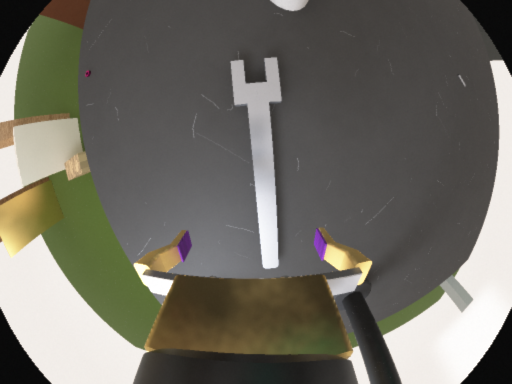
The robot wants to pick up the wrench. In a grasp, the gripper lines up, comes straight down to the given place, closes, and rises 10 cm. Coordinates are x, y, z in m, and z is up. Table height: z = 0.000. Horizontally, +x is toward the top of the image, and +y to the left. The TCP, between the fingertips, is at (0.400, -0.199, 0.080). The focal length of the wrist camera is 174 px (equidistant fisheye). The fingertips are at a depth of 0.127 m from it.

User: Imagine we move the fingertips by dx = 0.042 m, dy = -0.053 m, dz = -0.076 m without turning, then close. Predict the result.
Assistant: A finger hits the wrench on the way in.

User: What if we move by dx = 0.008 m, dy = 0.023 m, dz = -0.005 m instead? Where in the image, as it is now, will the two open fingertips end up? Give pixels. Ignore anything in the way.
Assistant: (165, 224) and (285, 224)

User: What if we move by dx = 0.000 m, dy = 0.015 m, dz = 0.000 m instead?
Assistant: (173, 236) and (296, 236)
